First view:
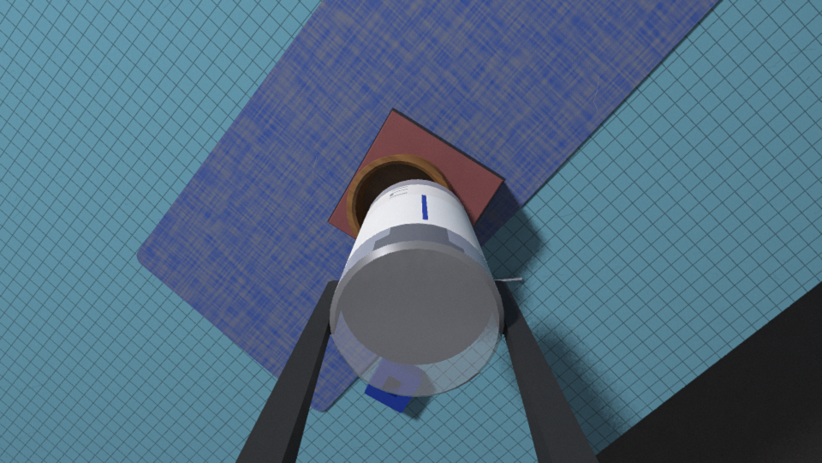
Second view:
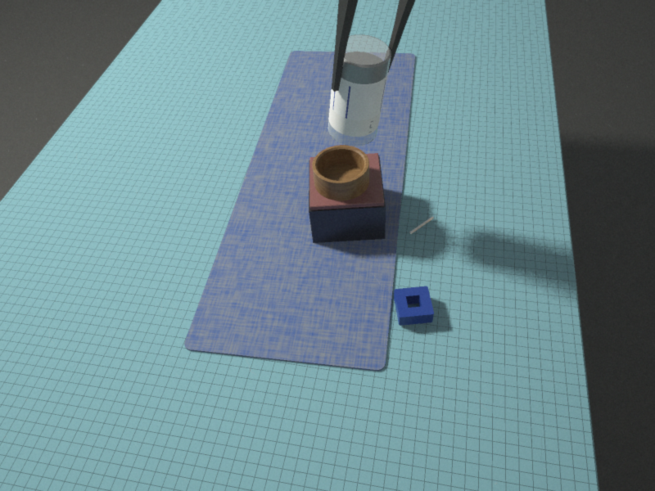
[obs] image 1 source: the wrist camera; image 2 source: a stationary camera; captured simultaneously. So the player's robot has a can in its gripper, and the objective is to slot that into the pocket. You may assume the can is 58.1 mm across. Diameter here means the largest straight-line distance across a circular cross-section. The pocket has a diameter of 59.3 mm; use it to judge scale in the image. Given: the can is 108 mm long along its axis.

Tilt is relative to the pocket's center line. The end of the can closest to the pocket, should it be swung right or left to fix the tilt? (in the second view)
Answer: It should be swung right.
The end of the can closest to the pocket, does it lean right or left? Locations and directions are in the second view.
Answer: It leans left.
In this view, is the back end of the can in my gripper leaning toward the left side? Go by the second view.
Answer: No
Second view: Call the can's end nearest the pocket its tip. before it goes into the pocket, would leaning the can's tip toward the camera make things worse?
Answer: no
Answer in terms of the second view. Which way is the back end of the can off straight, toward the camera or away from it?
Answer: Toward the camera, by 3°.
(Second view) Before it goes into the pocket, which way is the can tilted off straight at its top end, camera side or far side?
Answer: Camera side
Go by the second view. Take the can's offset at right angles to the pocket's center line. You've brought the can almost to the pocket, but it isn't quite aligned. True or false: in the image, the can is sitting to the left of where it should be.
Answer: False
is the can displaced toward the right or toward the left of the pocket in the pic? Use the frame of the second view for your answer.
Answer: toward the right
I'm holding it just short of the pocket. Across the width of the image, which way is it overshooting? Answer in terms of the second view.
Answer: To the right.
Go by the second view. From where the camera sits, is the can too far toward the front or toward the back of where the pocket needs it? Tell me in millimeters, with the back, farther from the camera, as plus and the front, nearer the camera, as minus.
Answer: +4.3 mm
